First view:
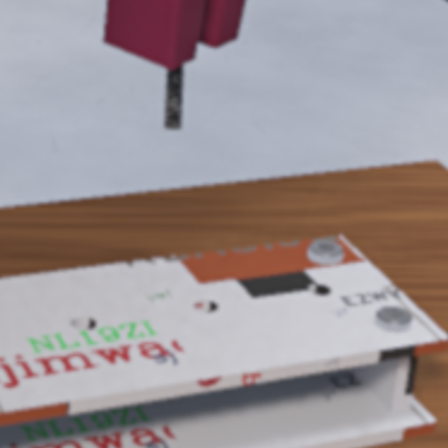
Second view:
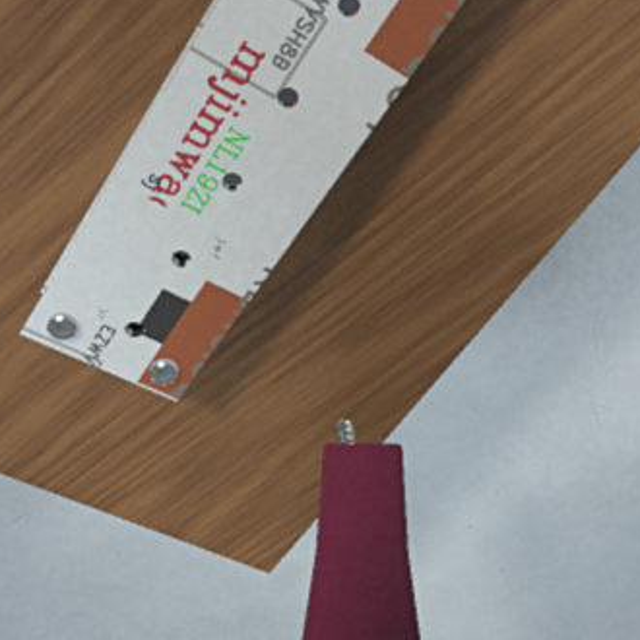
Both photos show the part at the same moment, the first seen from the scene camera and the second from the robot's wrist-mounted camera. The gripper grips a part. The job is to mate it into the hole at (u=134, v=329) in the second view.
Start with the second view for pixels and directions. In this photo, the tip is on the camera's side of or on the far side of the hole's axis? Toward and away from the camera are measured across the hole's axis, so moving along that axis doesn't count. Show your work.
The second view: tip at [344, 424], hole at [134, 329]
The first view: tip at [172, 127], hole at [320, 289]
Let g be the gap along the axis, d the offset away from the second view's camera, and s the offset to the right in the second view
s ≈ 38.7 mm
In the second view it looks 7.9 mm out along the axis: 0.62 g + 0.77 d - 0.16 s = 7.9
In the first view it looks 21.5 mm out along the axis: 0.88 g + 0.39 d + 0.25 s = 21.5
Solving: g = 8.3 mm, d = 11.6 mm
Final answer: far side

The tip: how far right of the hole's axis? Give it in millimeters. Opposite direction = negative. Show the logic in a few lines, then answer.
Tip at [344, 424], hole at [134, 329]
Gap along the axis ≈ 7.7 mm
Pushed straight in, it lands at [342, 395]
Its miss has a component of 212.6 px right
Scale that way ≈ 5.5 px/mm
Offset = 212.6 / 5.5 = 38.7 mm
Final answer: 38.7
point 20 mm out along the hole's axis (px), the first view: [337, 157]
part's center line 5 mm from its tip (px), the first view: [173, 96]
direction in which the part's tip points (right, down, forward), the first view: [-0.06, 0.97, 0.24]
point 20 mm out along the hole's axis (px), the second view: [111, 408]
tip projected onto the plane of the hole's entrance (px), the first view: [168, 173]
